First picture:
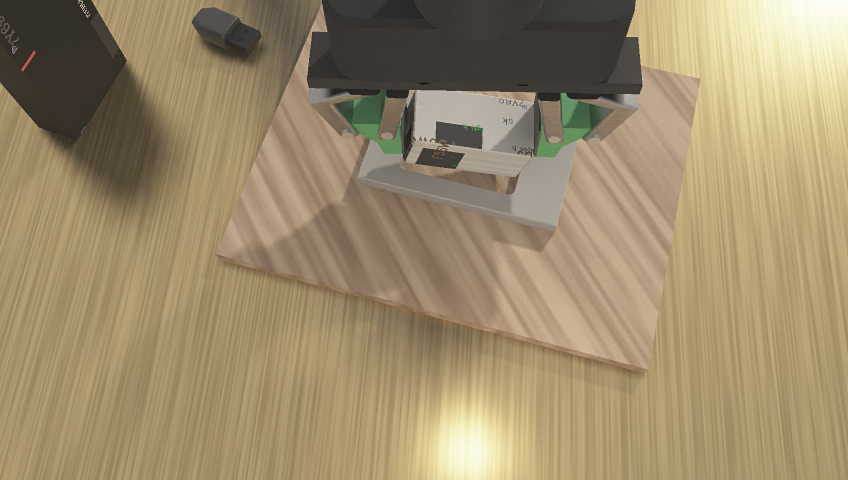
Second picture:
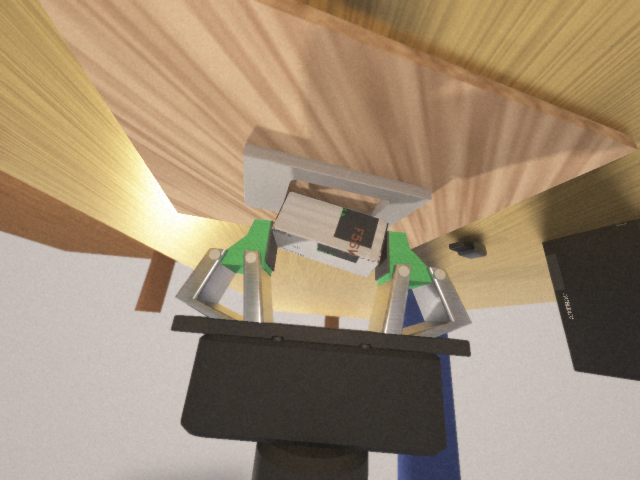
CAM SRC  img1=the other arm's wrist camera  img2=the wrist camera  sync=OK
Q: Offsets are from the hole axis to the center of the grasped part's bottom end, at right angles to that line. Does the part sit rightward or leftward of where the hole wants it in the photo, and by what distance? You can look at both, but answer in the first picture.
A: Leftward, 0.7 mm
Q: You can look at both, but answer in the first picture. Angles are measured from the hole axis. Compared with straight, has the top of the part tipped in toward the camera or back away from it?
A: It has tipped 4 degrees in toward the camera.
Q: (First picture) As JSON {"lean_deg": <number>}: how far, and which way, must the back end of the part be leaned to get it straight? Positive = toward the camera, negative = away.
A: {"lean_deg": -4}
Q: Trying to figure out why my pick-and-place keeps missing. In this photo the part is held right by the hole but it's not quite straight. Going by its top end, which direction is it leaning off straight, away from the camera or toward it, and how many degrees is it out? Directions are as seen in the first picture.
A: Toward the camera, 4°
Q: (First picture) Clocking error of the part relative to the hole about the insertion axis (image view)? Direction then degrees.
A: CCW 14 deg
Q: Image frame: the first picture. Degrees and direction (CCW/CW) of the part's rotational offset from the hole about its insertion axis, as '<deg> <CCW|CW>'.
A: 14 CCW
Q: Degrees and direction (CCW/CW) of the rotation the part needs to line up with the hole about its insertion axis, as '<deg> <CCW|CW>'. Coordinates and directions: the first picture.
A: 14 CW
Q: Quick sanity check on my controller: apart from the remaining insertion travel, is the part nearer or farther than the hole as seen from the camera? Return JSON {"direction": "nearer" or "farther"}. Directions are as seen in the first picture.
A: {"direction": "farther"}
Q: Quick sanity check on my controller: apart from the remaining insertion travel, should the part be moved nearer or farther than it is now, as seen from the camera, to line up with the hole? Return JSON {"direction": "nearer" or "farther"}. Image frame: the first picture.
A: {"direction": "nearer"}
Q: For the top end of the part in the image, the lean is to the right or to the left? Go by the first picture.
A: right
